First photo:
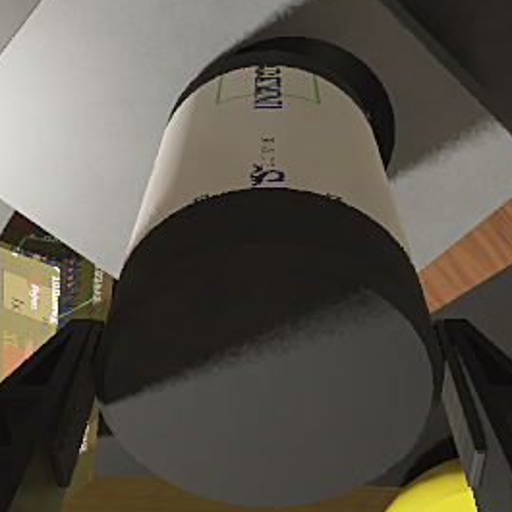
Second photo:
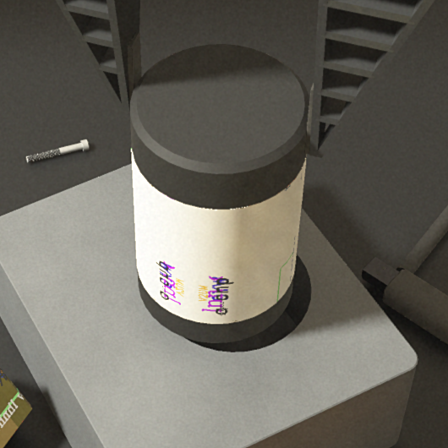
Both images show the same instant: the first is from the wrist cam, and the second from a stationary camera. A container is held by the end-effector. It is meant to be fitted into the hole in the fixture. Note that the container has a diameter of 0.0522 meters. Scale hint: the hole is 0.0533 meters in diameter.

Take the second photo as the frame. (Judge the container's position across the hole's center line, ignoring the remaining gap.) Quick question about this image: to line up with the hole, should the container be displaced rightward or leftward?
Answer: It should be displaced rightward.
